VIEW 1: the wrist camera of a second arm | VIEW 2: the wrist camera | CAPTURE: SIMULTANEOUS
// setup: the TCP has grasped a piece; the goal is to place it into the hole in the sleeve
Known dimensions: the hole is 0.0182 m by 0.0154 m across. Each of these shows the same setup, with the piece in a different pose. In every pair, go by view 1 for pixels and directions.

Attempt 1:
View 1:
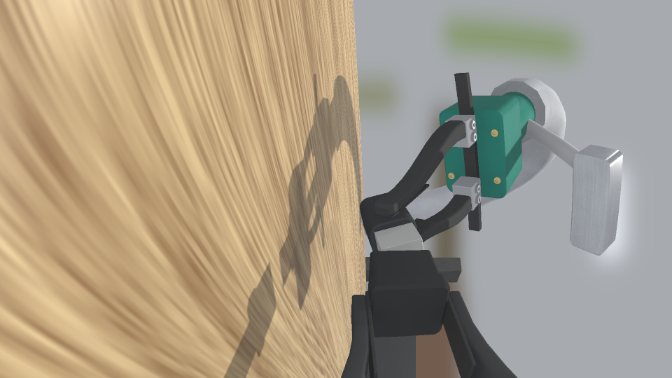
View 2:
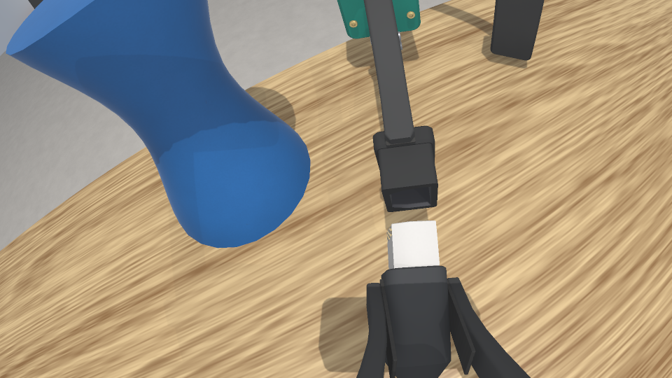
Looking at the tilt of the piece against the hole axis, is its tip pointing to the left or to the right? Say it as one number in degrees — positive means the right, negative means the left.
6
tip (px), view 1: [404, 258]
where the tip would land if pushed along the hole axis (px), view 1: [409, 276]
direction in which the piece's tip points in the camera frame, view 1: [0.09, 0.35, -0.93]

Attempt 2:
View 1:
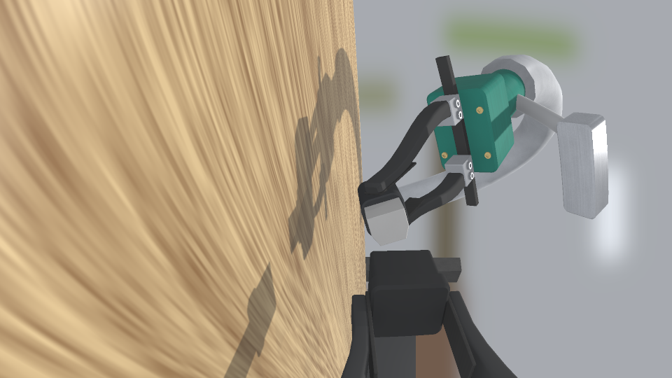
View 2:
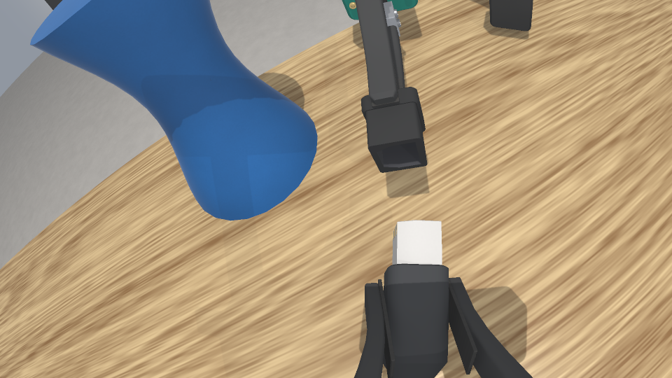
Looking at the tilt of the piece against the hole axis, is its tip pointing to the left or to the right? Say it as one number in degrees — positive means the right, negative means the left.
1
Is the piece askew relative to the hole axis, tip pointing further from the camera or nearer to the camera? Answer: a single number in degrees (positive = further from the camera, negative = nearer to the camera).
-4
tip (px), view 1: [389, 228]
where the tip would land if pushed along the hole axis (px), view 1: [399, 265]
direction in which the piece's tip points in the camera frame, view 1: [0.00, 0.30, -0.95]
